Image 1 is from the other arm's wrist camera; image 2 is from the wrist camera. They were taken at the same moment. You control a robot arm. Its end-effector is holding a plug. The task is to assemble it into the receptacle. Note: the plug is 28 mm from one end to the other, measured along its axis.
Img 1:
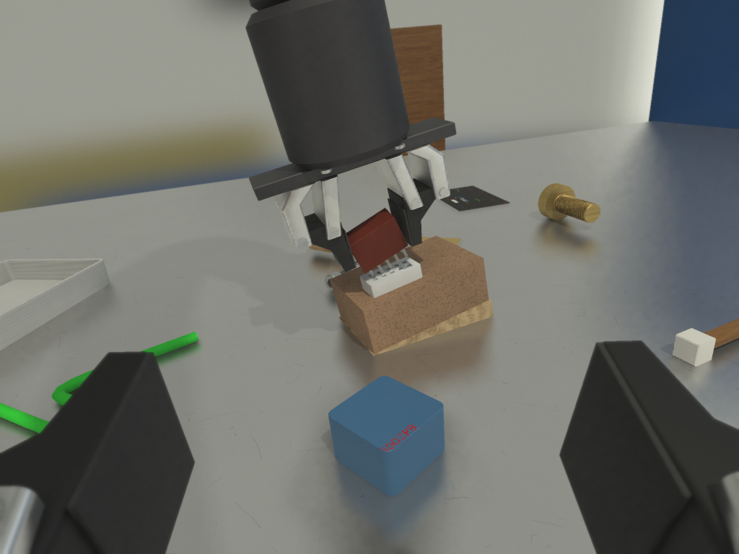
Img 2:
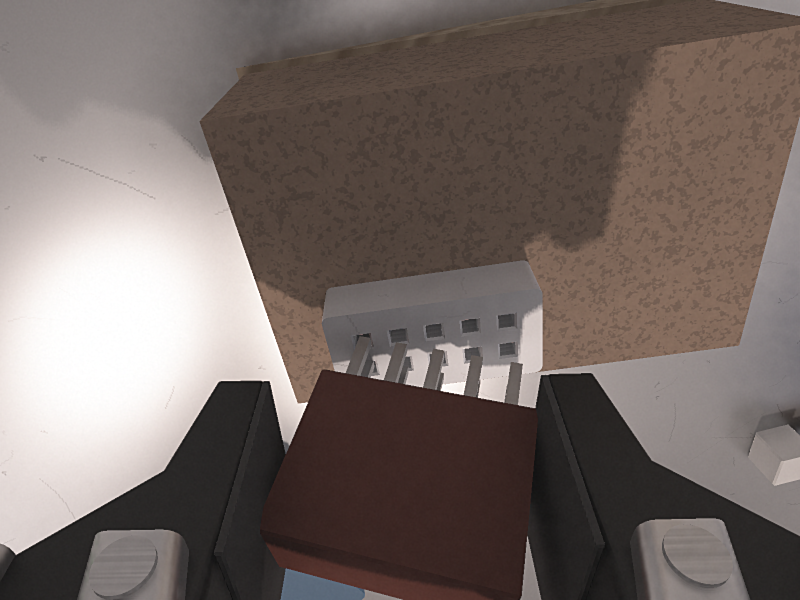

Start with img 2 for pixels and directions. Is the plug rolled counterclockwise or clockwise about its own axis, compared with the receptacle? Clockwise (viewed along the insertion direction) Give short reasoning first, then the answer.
Across its leading end, its midline runs from (362, 350) to (520, 378)
Matched to the receptacle, that would run from (363, 356) to (520, 372)
So it's rolled about 7° clockwise
So: Clockwise

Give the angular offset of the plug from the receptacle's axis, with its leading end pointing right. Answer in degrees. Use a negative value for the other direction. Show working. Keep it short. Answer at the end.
Leading end at (438, 364)
20 mm back along its center line: (403, 506)
If it were straight, that would be at (456, 488)
The difference has a component of 56.9 px left
At about 9.19 px/mm, that's 56.9 / 9.19 = 6.2 mm
Its tail end leans asin(6.2 / 20) = 18° that way, so its leading end points right
So: 18

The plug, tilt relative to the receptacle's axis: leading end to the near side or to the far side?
Near side

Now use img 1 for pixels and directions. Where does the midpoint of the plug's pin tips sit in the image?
(388, 263)

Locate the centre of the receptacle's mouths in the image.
(389, 270)

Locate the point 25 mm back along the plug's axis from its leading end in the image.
(369, 230)

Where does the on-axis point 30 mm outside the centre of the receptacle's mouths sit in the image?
(377, 218)

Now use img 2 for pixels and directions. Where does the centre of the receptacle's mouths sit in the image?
(436, 346)

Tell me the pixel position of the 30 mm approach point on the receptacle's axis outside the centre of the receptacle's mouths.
(464, 541)

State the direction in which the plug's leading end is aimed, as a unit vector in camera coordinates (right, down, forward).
[0.25, -0.72, 0.65]

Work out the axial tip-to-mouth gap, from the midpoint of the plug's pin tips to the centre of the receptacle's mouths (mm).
4.0 mm

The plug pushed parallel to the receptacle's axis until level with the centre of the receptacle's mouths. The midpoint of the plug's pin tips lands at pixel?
(436, 346)

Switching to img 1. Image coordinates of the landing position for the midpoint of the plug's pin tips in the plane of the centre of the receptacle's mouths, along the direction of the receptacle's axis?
(389, 270)

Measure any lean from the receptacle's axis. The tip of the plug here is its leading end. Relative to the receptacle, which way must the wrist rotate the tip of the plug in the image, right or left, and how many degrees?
Left, 13 degrees

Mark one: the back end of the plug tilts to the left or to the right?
left
